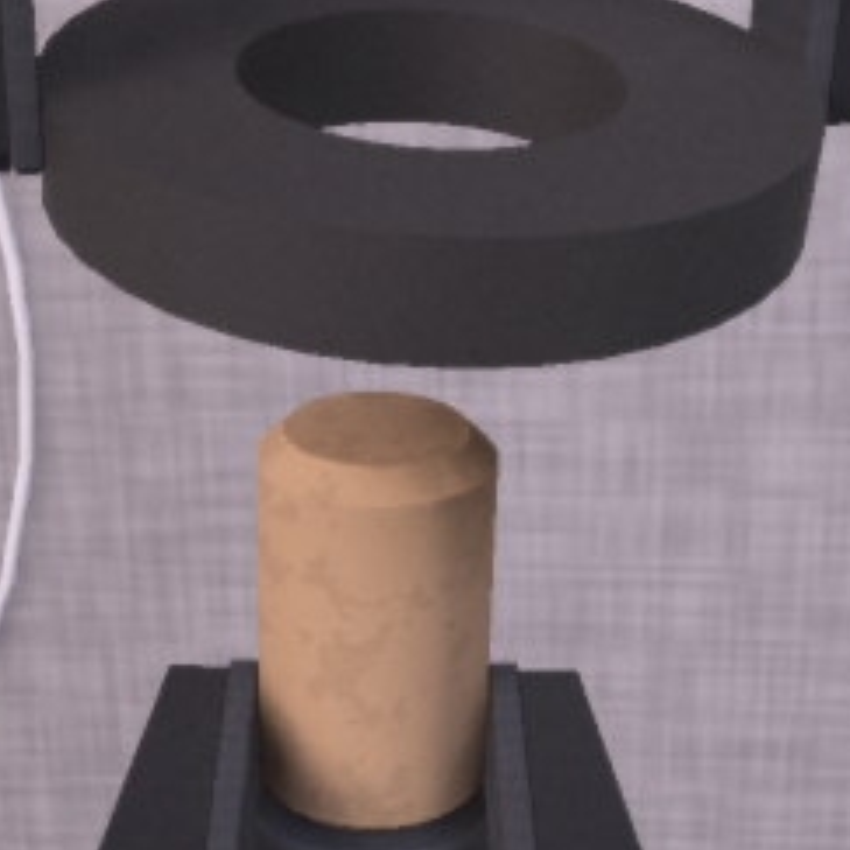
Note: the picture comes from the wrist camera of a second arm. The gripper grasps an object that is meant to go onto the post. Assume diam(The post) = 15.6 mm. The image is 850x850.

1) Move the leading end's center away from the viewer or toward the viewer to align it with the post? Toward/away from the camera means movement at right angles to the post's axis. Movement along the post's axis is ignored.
toward
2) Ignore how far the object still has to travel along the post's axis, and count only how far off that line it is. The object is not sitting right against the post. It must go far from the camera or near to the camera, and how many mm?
Near to the camera, by 5.9 mm.
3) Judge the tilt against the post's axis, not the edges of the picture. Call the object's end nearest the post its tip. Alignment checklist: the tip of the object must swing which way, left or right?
right
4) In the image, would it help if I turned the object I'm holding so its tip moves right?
Yes
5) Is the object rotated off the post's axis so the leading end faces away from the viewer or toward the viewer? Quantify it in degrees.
away, 6°
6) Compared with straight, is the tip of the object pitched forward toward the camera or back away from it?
The tip is pitched back away from the camera.
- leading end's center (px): x=423, y=192
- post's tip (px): x=377, y=427
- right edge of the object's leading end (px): x=799, y=213
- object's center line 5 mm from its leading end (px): x=428, y=116
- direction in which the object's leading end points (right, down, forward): [-0.05, 0.82, 0.57]
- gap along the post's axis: 13.6 mm
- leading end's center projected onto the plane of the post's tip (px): x=418, y=392
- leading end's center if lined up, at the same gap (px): x=380, y=221
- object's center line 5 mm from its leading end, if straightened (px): x=425, y=113
